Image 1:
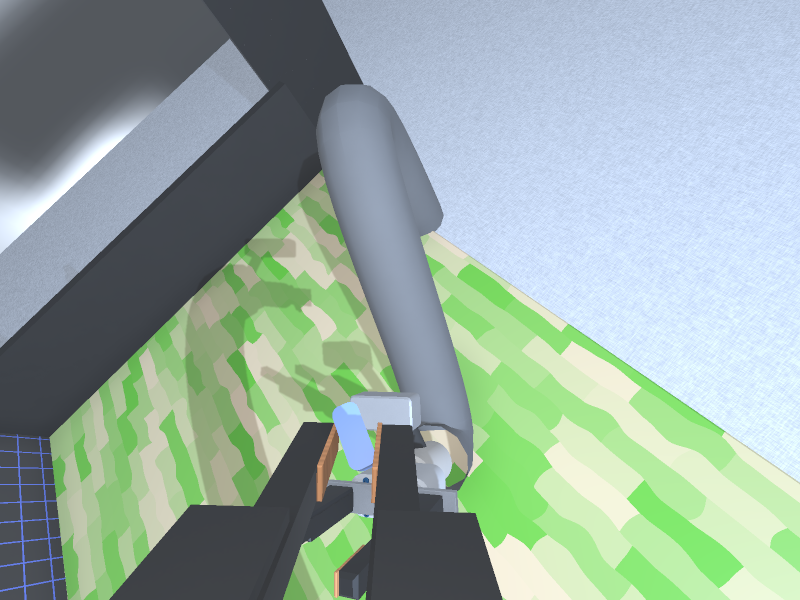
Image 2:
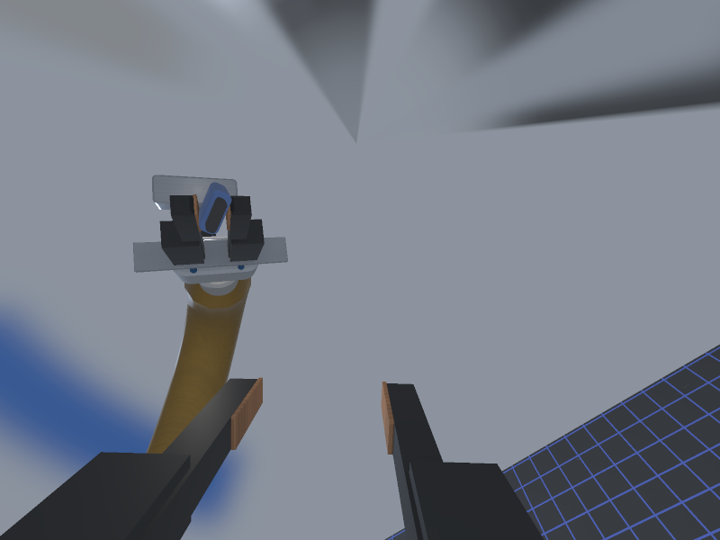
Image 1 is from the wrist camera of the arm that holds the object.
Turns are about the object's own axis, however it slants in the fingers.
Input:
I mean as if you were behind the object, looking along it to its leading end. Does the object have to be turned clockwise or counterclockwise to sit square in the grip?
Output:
Clockwise
